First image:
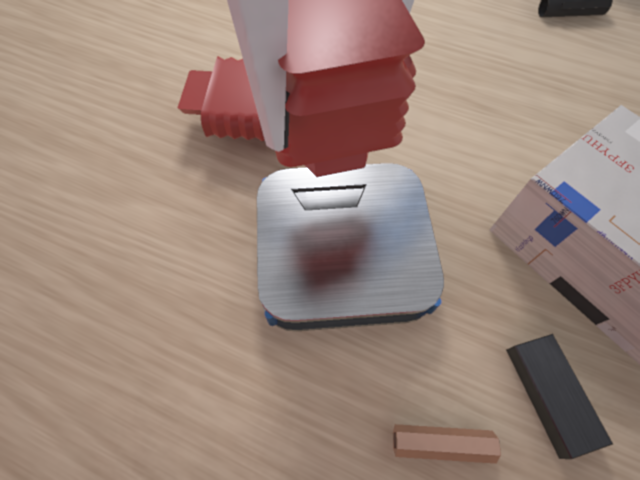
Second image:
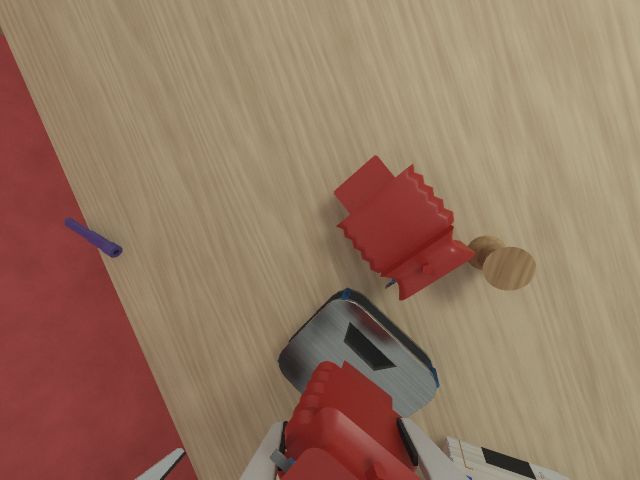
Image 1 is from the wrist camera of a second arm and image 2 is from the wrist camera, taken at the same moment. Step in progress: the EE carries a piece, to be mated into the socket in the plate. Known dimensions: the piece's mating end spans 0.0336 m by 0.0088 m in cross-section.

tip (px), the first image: (338, 166)
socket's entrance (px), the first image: (329, 197)
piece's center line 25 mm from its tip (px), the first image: (338, 129)
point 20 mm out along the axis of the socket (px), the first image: (331, 176)
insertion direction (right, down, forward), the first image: [-0.01, 0.45, 0.89]
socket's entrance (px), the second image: (365, 350)
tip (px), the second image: (363, 382)
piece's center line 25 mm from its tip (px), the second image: (358, 415)
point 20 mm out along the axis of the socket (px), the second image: (361, 368)
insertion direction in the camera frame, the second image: [0.29, -0.18, 0.94]
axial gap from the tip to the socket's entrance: 28.4 mm
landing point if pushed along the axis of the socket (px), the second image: (368, 353)
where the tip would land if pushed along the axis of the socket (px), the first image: (336, 197)
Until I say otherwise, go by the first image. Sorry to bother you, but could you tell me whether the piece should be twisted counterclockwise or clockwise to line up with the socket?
Clockwise
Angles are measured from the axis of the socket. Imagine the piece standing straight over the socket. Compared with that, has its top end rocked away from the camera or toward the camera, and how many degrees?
Away from the camera, 3 degrees.
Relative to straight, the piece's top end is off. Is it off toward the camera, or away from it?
away
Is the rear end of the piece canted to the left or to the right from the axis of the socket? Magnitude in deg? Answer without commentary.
left, 2°
